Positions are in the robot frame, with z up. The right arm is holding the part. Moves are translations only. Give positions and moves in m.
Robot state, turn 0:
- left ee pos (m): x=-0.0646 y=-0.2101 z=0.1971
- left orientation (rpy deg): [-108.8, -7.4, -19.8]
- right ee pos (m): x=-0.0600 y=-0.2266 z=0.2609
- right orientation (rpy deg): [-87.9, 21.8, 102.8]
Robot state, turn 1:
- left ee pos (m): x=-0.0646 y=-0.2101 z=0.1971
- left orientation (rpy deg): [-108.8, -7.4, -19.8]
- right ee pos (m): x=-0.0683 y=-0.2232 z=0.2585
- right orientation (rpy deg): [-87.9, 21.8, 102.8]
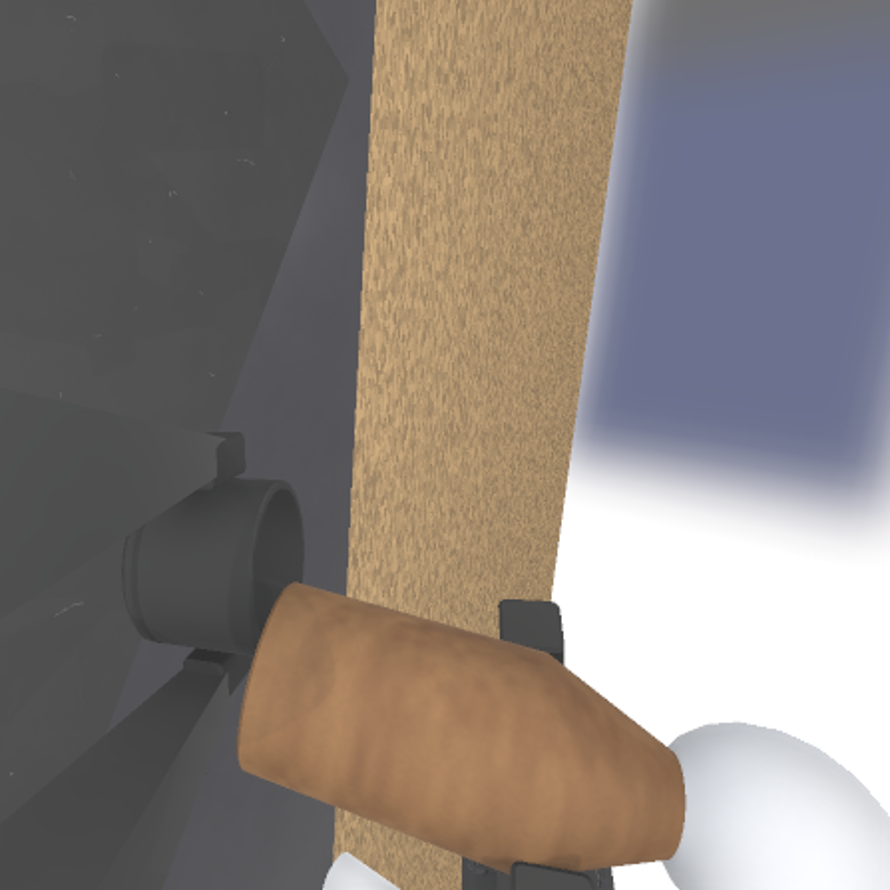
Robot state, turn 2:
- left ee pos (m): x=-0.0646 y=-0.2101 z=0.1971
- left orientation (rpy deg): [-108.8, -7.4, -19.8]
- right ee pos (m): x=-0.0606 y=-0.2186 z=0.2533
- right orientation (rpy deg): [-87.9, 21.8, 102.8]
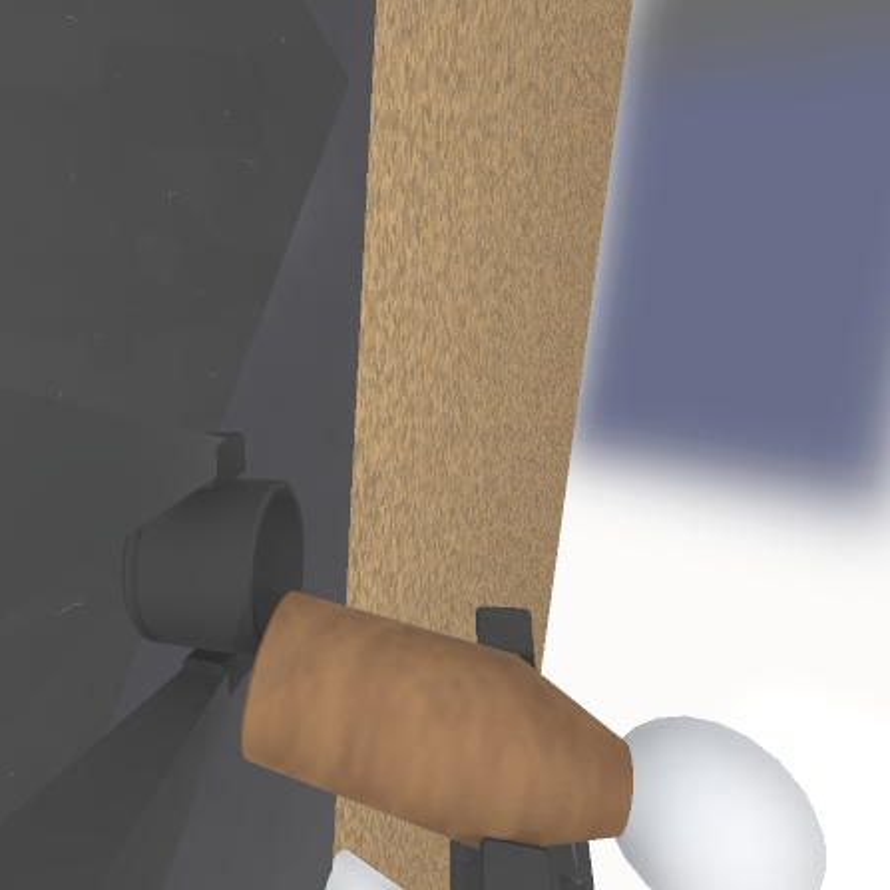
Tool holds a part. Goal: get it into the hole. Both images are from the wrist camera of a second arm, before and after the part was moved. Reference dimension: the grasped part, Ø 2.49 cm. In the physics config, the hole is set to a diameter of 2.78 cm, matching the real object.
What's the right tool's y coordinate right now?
-0.2186 m
